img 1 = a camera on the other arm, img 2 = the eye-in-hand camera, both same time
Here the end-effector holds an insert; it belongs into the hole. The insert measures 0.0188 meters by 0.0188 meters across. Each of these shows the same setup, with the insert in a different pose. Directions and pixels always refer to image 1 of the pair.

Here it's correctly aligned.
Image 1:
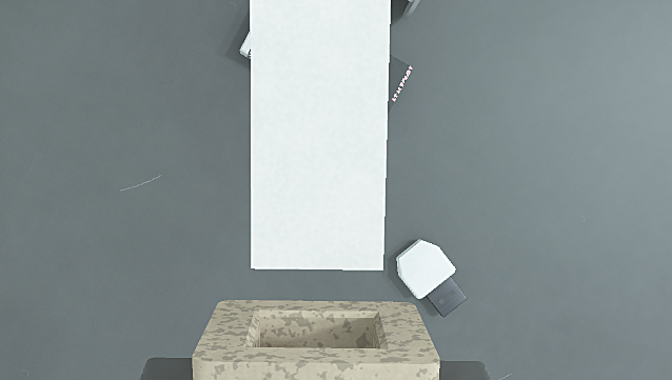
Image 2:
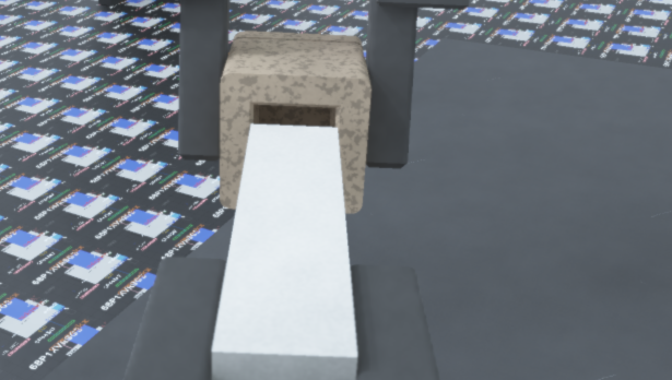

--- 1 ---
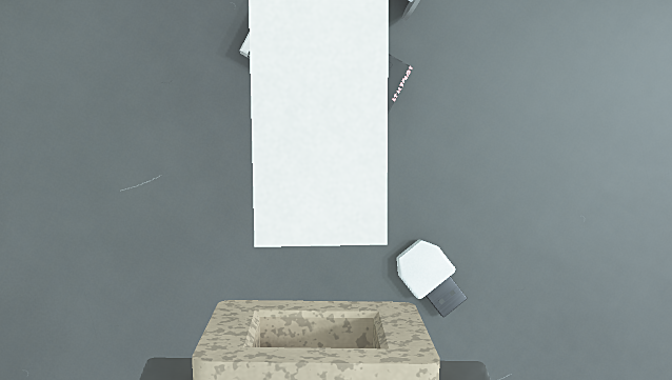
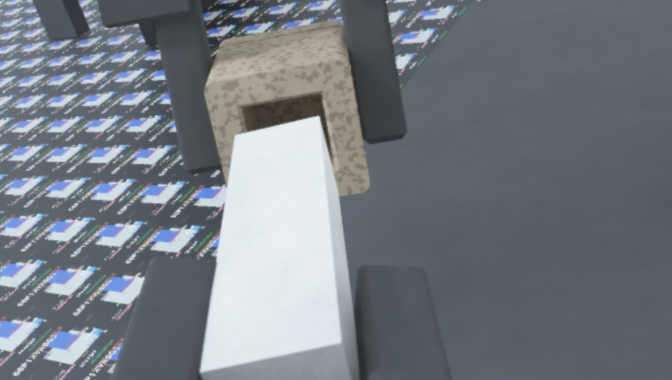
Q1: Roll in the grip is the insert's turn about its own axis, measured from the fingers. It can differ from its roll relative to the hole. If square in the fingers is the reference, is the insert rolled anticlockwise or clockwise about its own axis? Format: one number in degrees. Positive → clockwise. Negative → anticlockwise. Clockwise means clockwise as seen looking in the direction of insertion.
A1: -16.1

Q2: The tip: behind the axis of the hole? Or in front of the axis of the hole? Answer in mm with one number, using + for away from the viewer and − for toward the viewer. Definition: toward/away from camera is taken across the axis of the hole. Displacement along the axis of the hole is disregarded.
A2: 0.1

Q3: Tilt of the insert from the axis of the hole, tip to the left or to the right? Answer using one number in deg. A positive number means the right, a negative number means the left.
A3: 1.2

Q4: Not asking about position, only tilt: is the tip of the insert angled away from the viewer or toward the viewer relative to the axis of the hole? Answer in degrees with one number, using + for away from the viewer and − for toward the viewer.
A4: -0.6
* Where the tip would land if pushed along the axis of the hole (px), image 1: [316, 327]
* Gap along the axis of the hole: 14.7 mm

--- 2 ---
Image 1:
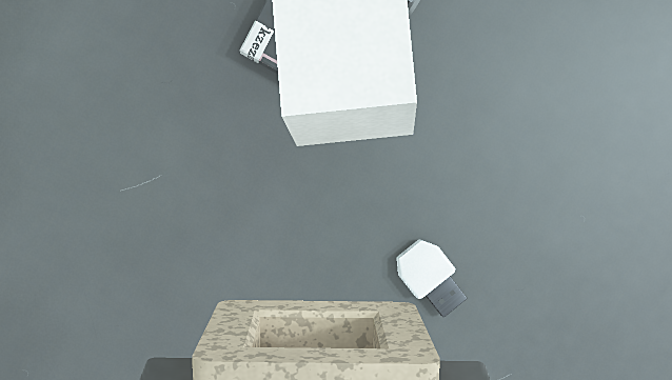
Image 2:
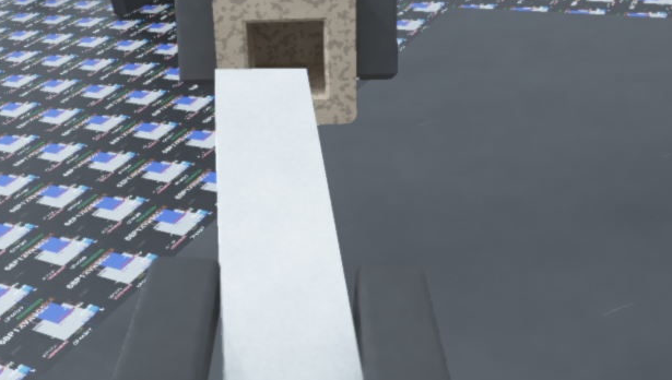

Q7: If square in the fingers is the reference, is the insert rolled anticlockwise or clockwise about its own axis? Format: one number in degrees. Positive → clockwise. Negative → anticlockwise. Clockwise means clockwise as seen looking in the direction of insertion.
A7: 0.9

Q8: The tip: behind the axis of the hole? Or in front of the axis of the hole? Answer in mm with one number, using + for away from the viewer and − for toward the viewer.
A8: 0.6

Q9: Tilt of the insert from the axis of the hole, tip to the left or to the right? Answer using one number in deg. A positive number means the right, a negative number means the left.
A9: 5.8

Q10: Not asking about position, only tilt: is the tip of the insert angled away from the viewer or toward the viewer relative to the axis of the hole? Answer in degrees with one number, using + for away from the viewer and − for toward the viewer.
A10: -16.3
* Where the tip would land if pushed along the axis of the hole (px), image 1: [348, 327]
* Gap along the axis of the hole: 31.3 mm

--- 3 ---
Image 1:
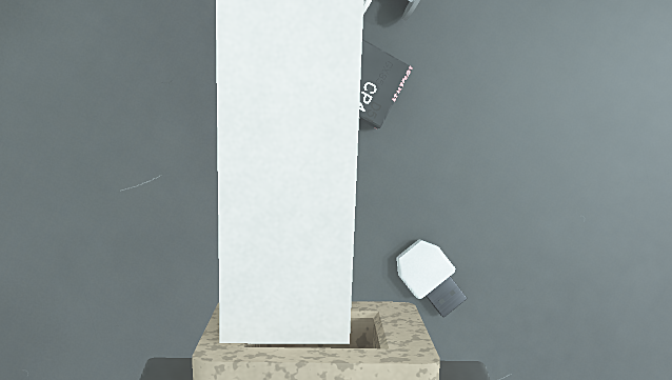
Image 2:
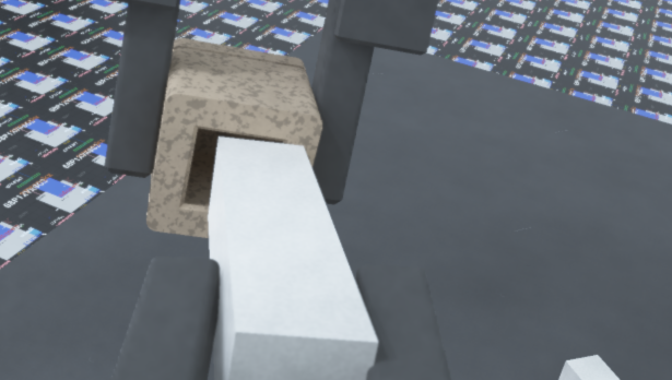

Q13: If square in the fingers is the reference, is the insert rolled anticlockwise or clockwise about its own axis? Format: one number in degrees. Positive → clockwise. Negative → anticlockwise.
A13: 6.4

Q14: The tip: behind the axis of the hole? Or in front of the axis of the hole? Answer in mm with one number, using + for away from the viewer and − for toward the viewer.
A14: 0.2

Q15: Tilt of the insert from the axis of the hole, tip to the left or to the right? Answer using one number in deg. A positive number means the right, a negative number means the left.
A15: -0.7

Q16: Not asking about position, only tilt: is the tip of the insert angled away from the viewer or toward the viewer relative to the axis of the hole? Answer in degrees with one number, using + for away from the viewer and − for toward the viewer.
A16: 7.3
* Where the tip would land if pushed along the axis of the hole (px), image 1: [284, 327]
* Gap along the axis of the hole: 1.4 mm

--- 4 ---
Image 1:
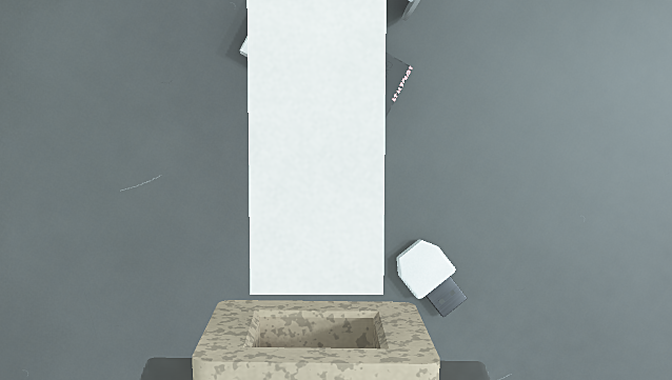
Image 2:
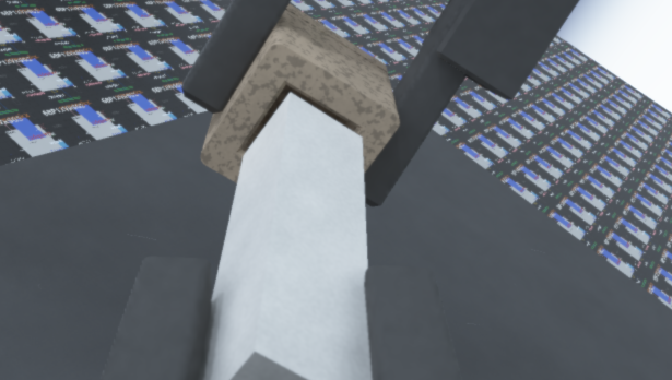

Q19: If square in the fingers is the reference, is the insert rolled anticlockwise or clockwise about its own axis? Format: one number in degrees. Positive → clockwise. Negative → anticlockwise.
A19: 31.5

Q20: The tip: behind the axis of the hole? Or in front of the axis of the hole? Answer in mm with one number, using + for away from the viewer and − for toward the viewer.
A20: -1.9

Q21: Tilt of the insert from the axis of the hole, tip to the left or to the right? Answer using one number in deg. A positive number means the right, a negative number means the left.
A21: 0.7

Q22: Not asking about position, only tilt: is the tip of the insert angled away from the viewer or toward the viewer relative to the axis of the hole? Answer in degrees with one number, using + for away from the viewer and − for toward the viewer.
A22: -4.2
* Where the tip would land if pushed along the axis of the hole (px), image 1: [317, 331]
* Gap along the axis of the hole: 7.4 mm

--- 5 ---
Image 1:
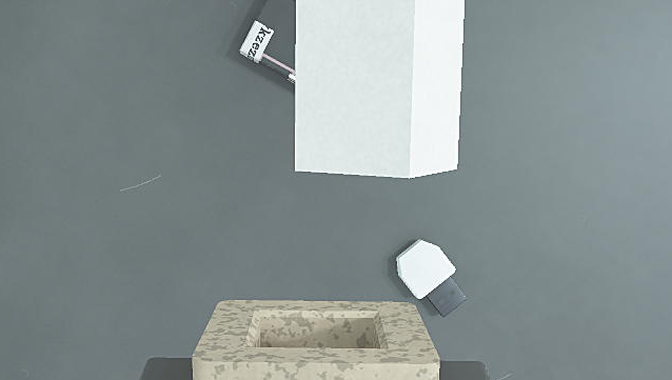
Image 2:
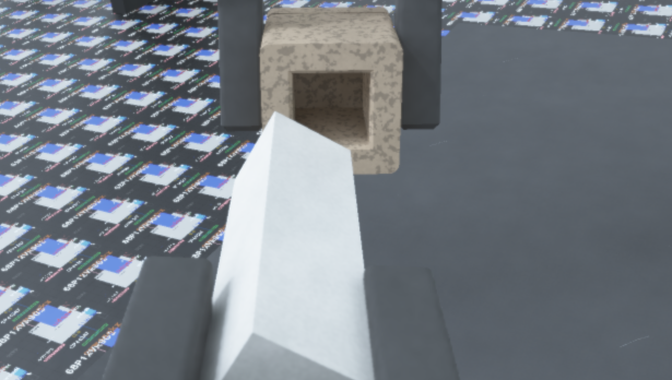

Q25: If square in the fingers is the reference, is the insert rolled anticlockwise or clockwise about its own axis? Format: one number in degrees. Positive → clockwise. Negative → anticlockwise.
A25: 26.8

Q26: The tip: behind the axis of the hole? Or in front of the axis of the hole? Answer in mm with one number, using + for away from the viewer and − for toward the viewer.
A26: 4.1

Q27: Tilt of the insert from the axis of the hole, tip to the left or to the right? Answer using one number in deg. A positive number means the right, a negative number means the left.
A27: 0.0

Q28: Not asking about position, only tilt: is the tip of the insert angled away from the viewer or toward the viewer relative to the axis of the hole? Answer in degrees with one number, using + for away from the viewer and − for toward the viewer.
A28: 0.0
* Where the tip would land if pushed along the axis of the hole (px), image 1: [374, 322]
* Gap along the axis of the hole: 24.5 mm
